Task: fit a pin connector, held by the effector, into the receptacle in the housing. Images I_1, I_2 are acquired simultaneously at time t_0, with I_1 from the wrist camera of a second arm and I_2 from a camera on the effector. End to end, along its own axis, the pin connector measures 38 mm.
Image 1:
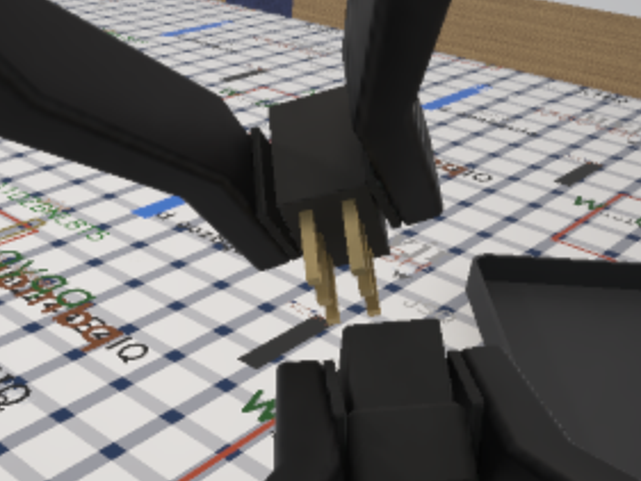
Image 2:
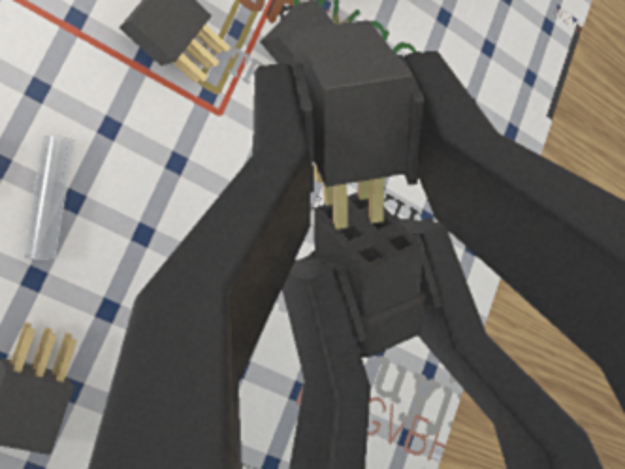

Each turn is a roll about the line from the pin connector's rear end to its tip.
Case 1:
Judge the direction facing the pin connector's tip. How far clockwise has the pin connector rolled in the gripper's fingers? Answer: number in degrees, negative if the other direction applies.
8
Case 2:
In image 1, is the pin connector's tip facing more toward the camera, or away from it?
toward
